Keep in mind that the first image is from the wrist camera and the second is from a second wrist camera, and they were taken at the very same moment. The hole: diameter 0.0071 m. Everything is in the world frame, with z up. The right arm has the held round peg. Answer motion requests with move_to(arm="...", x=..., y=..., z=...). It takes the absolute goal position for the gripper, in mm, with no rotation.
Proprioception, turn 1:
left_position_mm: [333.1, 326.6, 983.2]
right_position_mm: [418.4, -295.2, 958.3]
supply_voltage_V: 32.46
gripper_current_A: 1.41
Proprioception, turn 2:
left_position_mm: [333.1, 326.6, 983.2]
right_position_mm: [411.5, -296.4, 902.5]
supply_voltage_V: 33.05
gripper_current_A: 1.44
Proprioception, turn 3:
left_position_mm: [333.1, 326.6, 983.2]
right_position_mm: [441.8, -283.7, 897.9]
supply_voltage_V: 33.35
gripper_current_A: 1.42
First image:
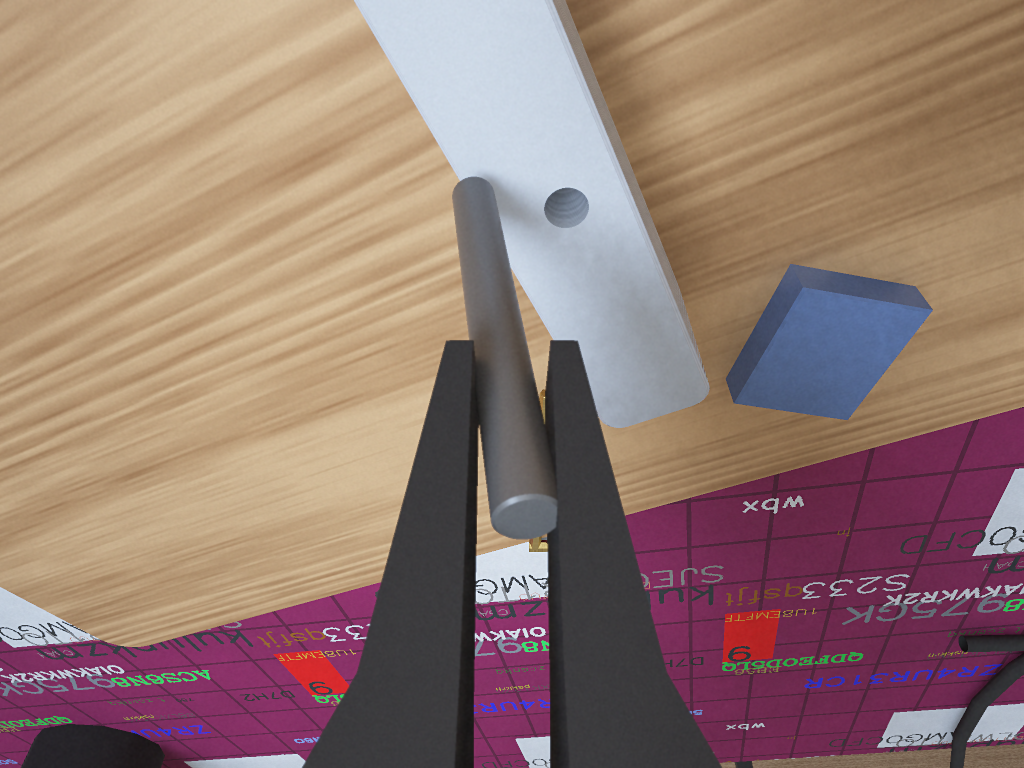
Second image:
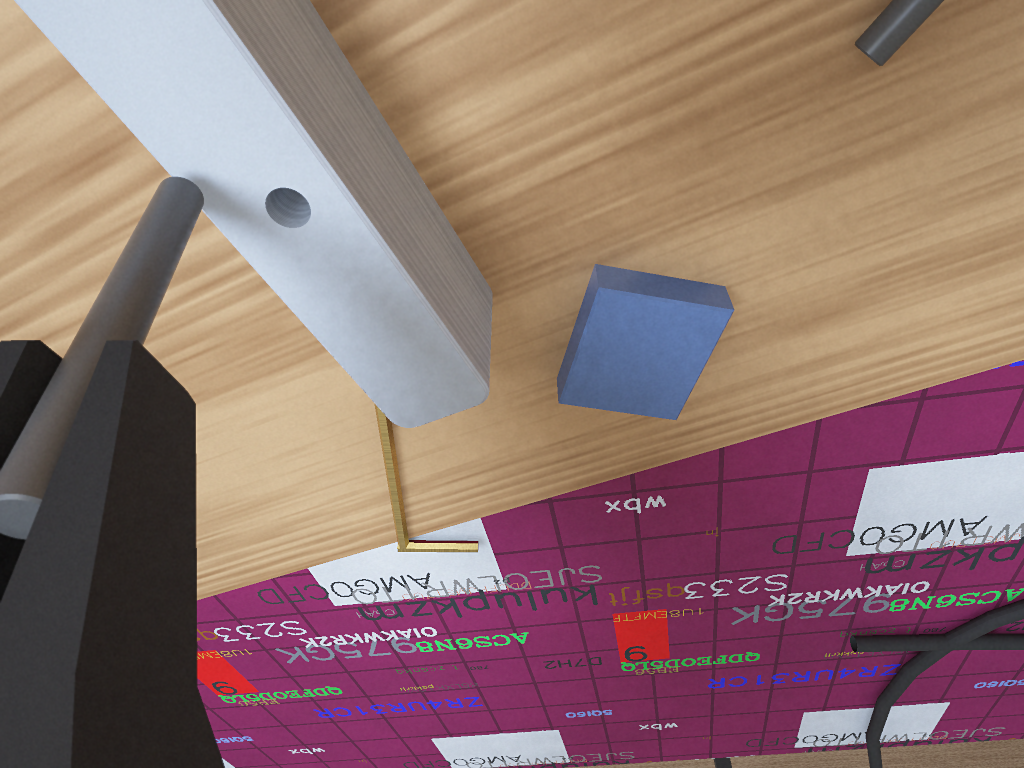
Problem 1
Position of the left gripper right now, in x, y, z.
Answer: [333.1, 326.6, 983.2]
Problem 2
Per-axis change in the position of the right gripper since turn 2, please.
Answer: [30.3, 12.7, -4.6]
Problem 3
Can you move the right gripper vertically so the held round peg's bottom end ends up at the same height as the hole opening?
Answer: move_to(arm="right", x=441.8, y=-283.7, z=894.7)
